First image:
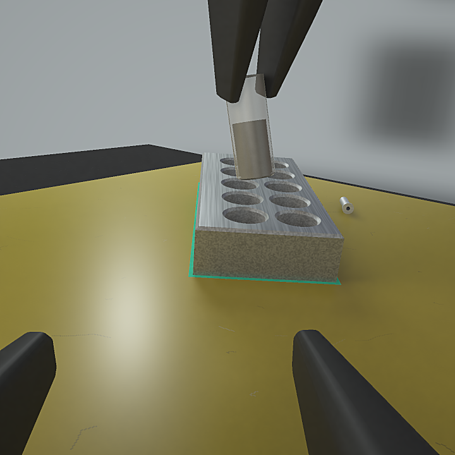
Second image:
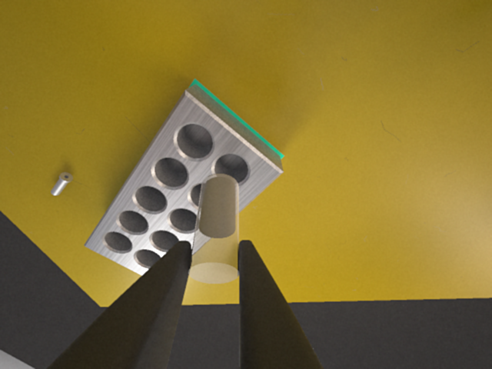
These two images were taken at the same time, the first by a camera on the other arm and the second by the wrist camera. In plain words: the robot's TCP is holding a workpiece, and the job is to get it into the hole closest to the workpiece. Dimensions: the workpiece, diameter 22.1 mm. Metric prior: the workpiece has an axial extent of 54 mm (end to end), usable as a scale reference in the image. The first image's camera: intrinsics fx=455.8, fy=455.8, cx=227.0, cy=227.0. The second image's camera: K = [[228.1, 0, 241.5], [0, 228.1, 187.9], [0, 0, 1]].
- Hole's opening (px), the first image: (245, 214)
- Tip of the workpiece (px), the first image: (256, 176)
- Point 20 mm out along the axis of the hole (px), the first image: (248, 181)
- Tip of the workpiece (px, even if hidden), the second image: (220, 185)
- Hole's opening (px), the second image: (230, 170)
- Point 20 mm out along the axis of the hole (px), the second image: (227, 185)
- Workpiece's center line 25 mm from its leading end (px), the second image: (217, 219)
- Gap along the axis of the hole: 23 mm
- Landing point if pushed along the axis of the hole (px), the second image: (224, 168)
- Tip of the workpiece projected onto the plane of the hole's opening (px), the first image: (252, 214)
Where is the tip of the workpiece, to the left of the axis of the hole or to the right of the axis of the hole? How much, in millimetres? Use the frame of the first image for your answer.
4 mm right
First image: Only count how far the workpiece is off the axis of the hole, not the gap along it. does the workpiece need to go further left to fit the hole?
yes
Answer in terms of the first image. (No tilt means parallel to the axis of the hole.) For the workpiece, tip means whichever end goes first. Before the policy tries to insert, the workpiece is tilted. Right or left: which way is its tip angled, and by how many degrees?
Right, 13 degrees
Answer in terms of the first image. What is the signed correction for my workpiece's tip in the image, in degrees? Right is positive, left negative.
-13°
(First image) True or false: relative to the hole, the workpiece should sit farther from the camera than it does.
False
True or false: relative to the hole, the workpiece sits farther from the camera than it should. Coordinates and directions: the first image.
True
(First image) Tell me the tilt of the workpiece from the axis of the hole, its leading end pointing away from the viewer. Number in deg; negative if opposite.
-7
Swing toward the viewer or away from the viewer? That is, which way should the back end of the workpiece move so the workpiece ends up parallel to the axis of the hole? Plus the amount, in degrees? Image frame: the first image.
7° toward
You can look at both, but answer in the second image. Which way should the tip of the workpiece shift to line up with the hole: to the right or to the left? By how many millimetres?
4 mm right
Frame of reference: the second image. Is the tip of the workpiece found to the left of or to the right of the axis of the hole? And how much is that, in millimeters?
4 mm left
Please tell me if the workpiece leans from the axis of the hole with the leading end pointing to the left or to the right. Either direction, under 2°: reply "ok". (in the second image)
Left
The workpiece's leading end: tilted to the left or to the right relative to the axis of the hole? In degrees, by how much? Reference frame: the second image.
7° left
